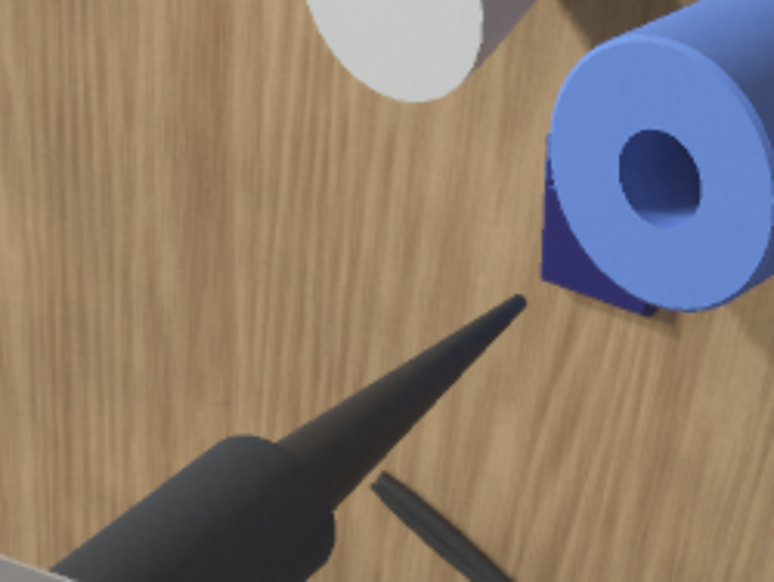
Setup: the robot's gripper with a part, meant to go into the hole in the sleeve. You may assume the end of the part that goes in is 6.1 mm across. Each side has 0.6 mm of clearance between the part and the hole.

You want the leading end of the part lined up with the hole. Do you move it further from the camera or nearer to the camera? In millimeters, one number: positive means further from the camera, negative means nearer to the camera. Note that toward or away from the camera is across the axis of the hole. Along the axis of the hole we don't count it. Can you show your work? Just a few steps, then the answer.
Tip at (519, 301), hole at (659, 179)
Gap along the axis ≈ 7.0 mm
Pushed straight in, it lands at (574, 271)
Its miss has a component of 118.0 px further from the camera
Scale that way ≈ 10.37 px/mm
Offset = 118.0 / 10.37 = 11.4 mm
Answer: -11.4

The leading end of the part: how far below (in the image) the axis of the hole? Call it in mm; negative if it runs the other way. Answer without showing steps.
+2.8

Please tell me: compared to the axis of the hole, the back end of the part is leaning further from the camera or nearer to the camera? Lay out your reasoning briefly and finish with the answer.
If it were straight, the part would be seen about 43° from end-on
It's seen about 37° from end-on
Its back end leans 43 - 37 = 6° nearer to the camera, so its tip points further from the camera
Answer: Nearer

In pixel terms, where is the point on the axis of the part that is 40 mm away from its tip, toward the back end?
(208, 555)

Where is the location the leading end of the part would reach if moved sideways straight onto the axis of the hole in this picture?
(604, 208)
